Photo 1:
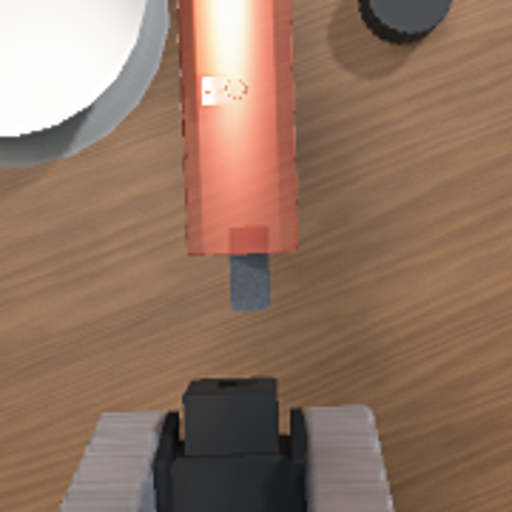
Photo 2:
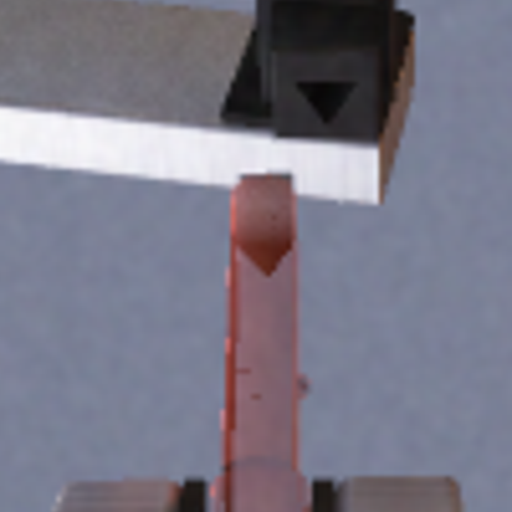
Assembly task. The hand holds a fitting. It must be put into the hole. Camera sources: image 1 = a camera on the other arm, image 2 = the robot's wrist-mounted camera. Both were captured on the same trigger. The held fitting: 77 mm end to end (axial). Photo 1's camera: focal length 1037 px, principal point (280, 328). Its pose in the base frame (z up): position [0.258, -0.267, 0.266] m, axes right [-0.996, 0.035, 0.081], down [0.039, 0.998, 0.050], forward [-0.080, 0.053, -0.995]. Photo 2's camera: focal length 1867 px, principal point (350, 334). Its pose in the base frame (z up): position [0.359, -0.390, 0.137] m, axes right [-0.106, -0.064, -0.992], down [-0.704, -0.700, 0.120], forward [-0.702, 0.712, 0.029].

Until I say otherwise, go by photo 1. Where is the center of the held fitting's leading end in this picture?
(245, 309)
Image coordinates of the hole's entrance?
(231, 384)
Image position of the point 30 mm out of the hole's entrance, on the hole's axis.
(222, 131)
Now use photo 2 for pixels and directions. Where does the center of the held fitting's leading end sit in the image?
(266, 183)
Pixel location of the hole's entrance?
(326, 97)
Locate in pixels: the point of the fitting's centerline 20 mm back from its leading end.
(264, 342)
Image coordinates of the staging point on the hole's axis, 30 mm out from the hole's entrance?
(325, 328)
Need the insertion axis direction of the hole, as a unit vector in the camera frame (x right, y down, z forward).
[0.00, -0.71, 0.71]
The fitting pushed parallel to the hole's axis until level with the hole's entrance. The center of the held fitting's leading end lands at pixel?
(269, 117)
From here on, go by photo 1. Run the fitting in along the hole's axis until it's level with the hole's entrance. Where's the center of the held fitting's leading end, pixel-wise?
(248, 391)
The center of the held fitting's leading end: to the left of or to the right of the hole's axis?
Right
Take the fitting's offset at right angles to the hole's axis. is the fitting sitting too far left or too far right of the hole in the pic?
too far right
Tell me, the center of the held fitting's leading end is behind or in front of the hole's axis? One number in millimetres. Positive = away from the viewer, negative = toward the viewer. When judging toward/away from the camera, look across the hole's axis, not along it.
-5.4
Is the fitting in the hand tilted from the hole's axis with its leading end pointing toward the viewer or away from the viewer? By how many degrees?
1° toward
